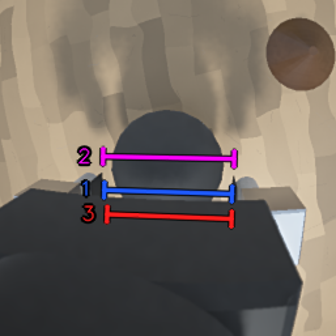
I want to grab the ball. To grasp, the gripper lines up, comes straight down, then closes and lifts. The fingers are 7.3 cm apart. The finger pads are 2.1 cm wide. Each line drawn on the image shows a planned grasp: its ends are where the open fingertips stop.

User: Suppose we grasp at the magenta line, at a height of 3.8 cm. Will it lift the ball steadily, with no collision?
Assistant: Yes.
